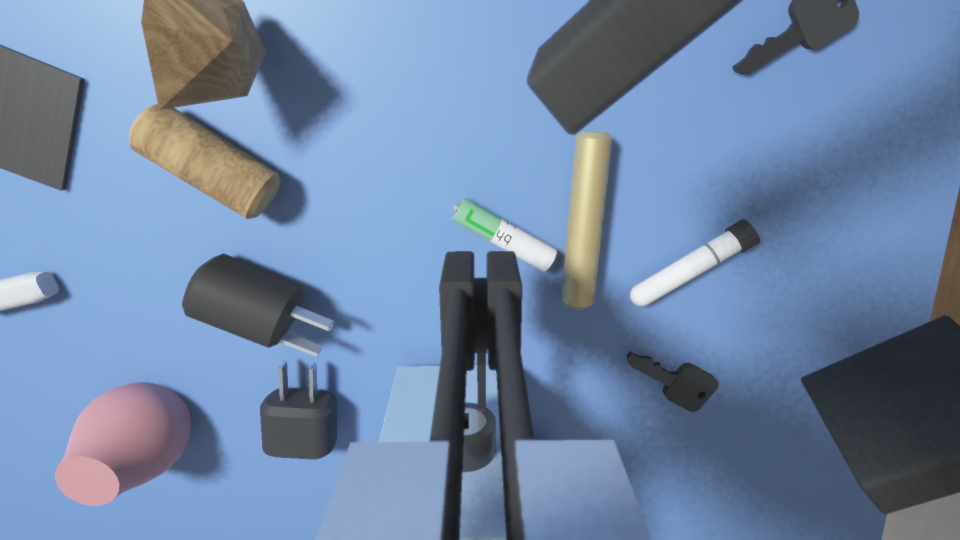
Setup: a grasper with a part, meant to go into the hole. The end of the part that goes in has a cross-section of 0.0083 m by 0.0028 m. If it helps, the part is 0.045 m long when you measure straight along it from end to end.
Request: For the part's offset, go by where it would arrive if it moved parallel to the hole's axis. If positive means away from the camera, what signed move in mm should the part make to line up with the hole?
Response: -4.6 mm

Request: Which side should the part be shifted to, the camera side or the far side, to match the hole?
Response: The camera side, 4.6 mm.

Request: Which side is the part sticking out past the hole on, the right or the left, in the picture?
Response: right
